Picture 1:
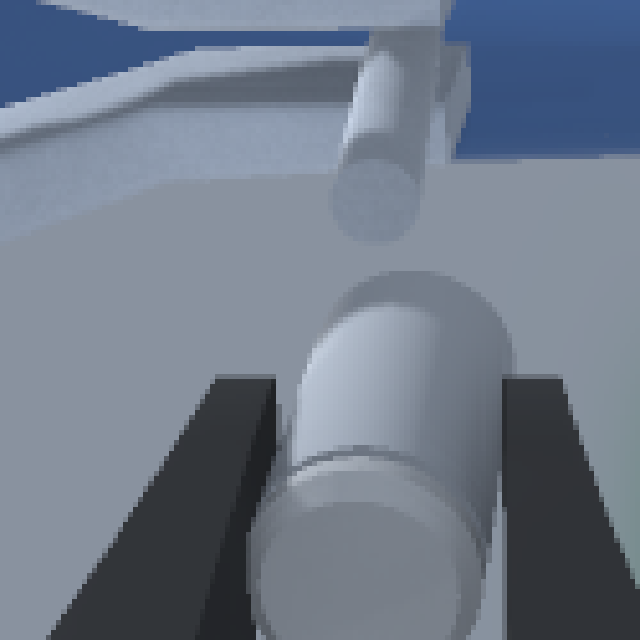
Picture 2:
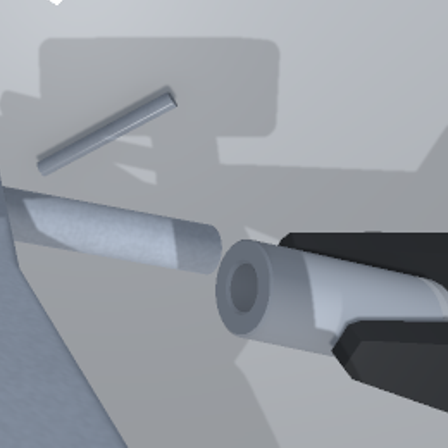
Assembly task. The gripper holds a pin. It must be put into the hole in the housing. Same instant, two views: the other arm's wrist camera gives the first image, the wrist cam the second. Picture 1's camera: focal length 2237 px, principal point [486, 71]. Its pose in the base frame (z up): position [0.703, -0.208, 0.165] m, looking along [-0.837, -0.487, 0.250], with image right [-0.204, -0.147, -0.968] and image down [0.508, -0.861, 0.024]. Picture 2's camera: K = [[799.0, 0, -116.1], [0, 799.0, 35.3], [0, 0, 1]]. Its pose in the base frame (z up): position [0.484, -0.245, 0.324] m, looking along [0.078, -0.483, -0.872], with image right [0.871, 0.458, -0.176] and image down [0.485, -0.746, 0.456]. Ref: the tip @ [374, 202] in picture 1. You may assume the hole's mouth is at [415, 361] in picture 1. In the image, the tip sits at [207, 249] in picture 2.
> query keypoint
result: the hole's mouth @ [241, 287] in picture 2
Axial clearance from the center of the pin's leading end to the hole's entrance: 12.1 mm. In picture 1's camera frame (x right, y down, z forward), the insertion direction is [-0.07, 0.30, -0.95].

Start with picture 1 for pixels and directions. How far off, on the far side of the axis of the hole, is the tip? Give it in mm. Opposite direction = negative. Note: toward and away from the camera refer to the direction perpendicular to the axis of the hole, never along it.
-7.3
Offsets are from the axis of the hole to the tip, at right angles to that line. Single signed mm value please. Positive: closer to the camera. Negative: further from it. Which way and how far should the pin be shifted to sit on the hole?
-7.3
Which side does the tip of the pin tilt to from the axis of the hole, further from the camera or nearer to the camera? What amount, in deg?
1.1° nearer
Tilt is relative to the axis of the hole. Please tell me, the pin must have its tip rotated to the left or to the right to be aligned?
To the left.
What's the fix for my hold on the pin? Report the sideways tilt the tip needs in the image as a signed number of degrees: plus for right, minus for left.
-2.9°
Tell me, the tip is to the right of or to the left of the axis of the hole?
Left
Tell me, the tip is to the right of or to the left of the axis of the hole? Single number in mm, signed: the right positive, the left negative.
-6.8
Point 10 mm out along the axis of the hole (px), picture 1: [427, 311]
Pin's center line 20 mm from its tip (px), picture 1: [389, 126]
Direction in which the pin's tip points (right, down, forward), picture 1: [-0.02, 0.30, -0.96]
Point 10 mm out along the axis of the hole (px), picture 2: [186, 275]
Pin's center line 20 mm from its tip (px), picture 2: [88, 227]
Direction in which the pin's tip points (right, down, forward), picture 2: [0.97, 0.21, 0.16]
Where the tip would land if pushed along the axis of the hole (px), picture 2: [277, 264]
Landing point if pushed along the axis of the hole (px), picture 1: [356, 256]
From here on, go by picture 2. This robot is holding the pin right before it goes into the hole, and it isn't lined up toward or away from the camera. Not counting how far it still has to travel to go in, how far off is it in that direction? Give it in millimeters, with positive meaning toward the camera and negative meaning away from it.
+8.8 mm
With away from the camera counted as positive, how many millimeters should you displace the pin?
8.8 mm
